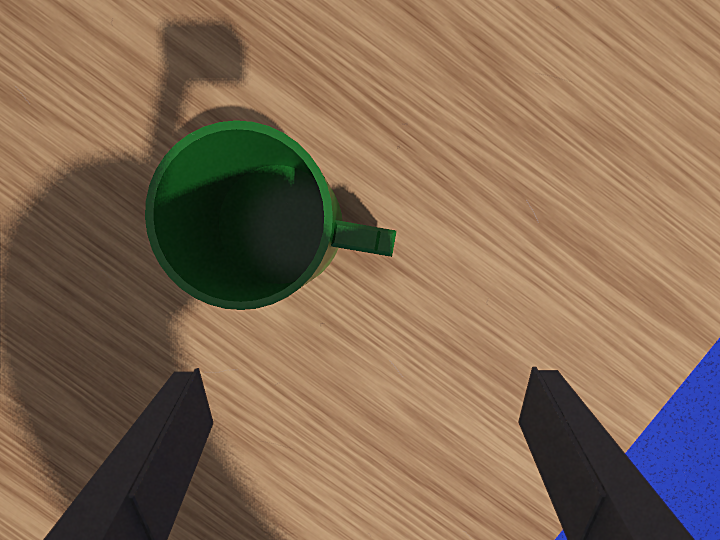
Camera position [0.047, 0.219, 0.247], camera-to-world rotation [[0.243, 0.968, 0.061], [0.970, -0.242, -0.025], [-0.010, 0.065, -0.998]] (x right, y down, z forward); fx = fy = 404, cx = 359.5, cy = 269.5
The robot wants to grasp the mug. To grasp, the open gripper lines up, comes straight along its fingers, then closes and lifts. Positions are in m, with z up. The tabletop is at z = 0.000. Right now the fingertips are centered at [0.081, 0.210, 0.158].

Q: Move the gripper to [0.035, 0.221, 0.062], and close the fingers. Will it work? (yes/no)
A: yes

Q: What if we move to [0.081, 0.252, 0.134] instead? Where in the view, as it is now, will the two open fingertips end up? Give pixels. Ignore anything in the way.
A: [380, 330] and [635, 328]

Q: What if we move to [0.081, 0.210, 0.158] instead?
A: [207, 396] and [524, 395]
